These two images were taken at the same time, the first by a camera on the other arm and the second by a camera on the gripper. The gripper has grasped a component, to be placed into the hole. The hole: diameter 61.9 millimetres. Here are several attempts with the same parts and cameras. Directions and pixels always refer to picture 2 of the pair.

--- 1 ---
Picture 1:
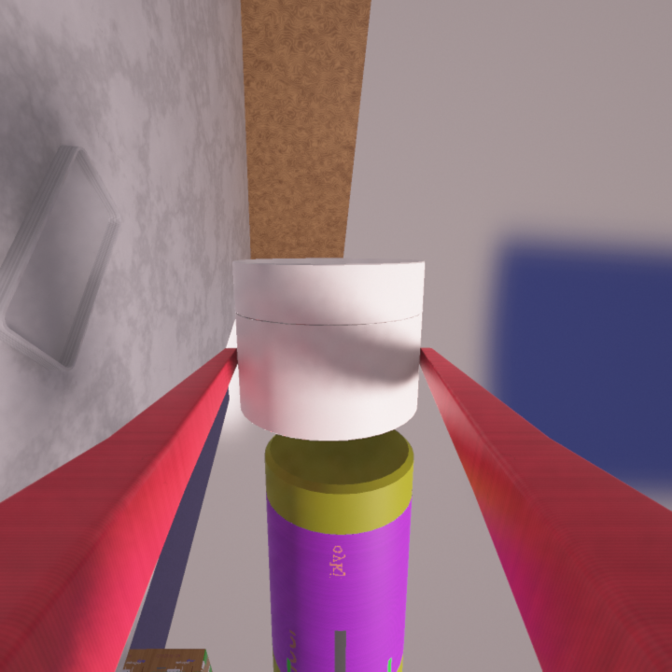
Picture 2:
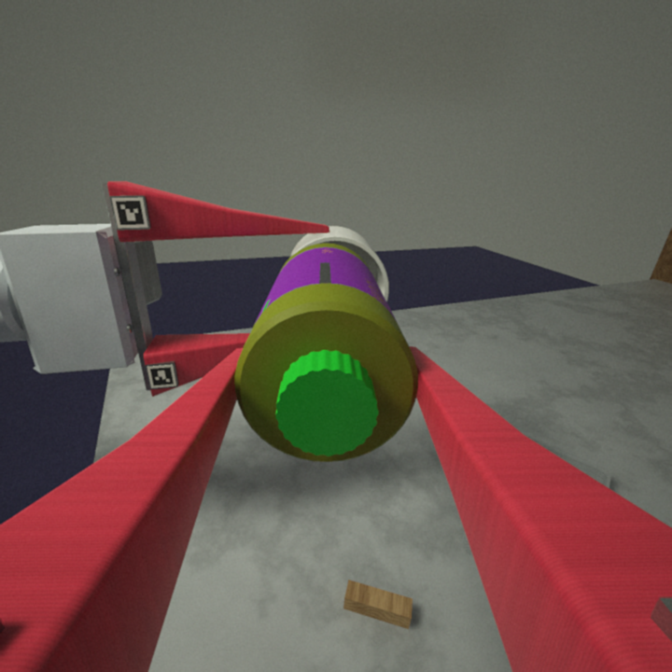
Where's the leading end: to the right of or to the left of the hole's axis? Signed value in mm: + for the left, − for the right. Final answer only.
5.4
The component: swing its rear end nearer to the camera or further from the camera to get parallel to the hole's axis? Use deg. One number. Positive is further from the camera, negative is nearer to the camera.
0
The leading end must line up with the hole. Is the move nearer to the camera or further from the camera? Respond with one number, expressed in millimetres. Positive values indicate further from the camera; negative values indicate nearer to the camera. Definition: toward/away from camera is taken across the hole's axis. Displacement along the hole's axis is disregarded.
4.2
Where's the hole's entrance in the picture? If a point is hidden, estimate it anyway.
(334, 291)
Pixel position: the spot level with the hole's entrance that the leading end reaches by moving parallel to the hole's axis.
(325, 285)

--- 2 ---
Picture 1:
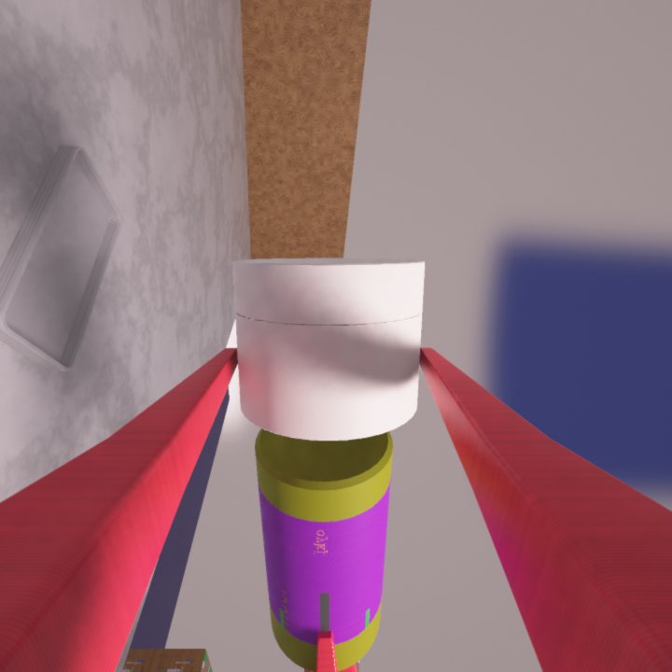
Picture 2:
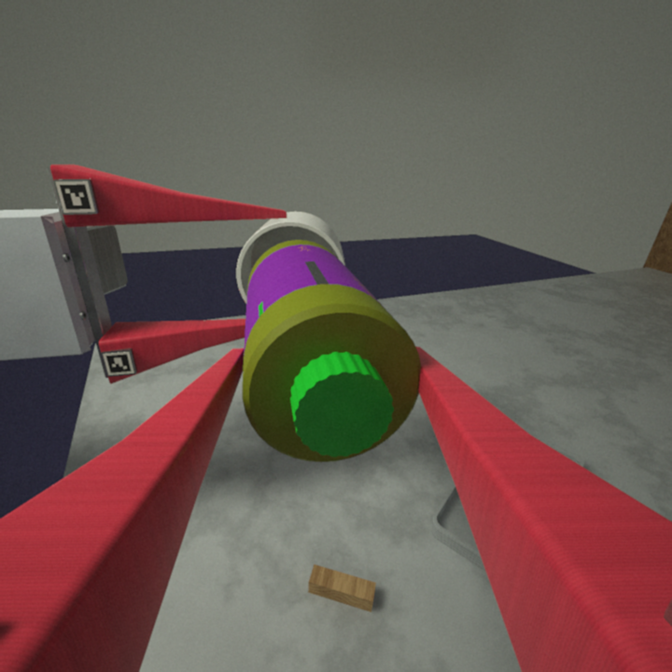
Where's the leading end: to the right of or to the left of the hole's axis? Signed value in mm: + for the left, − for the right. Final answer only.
-5.5
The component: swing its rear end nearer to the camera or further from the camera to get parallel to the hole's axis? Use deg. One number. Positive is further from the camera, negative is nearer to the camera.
3
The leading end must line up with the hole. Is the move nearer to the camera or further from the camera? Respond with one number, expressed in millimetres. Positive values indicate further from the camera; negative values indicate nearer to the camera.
-0.4
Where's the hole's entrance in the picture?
(291, 278)
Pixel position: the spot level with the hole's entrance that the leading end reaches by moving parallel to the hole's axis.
(300, 281)

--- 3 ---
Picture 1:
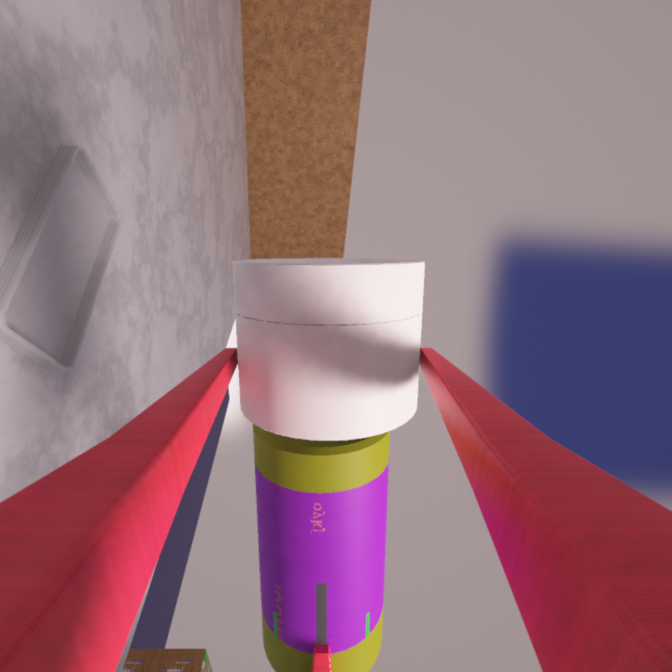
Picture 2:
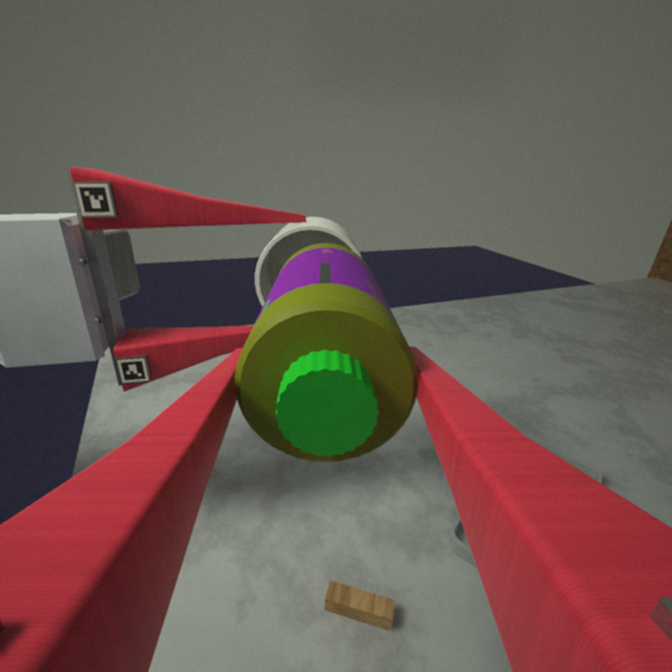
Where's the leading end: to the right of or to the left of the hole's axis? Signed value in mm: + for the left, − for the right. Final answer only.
-8.5
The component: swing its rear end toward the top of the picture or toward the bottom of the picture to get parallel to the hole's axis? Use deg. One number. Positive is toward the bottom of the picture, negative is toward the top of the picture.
0
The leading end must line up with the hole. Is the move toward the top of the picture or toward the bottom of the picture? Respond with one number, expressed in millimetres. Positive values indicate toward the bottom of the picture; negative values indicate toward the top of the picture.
-2.8
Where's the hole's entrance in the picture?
(311, 283)
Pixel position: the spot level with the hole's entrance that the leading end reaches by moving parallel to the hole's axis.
(325, 287)

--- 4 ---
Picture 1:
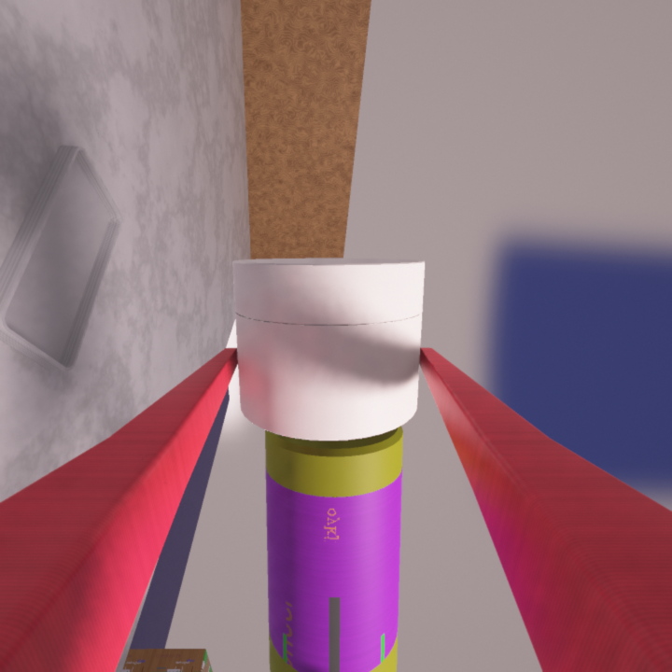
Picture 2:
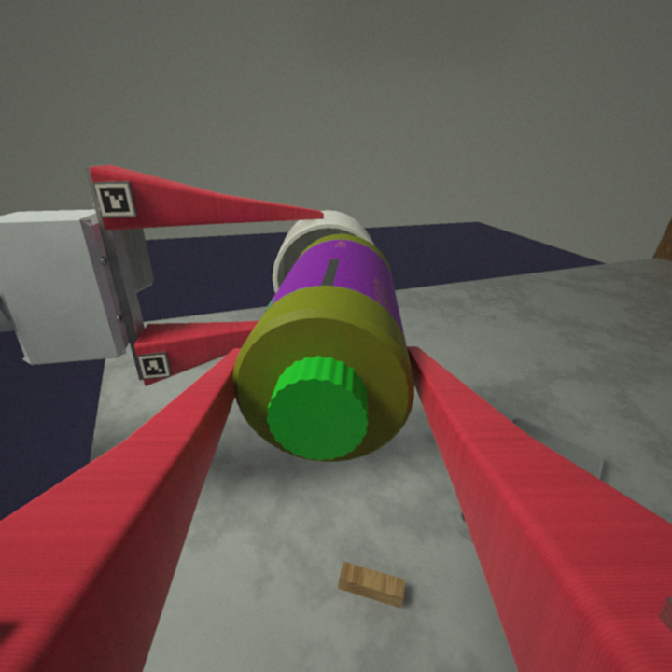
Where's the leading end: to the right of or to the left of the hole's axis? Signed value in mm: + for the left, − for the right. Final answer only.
-7.4
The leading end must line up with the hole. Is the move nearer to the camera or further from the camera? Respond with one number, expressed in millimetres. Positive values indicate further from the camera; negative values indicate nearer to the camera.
1.6
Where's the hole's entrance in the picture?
(328, 280)
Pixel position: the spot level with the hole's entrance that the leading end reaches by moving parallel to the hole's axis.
(340, 276)
